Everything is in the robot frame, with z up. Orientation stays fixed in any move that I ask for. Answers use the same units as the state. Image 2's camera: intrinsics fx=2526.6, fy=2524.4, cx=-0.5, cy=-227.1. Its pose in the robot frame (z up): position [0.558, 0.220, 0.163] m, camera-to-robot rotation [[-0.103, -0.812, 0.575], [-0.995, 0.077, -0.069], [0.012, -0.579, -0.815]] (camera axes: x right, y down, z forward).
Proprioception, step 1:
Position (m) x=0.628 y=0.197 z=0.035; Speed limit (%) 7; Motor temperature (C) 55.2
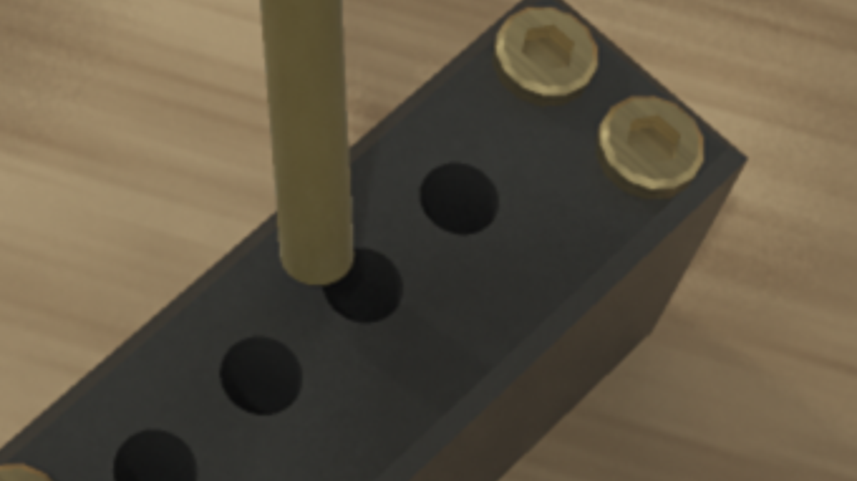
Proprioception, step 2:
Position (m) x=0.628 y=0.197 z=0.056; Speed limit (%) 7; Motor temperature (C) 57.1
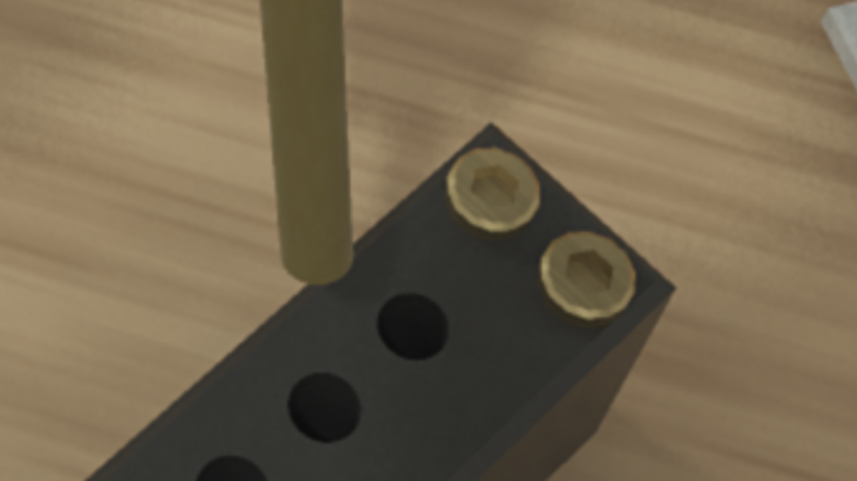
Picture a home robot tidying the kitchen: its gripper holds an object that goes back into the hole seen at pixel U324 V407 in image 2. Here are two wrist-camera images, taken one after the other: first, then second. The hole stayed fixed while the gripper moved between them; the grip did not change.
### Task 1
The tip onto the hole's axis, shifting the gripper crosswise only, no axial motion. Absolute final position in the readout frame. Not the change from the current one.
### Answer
x=0.627 y=0.194 z=0.056
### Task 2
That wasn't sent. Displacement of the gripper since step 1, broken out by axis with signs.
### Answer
x=0.000 y=0.000 z=0.021
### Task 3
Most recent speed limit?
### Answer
7%
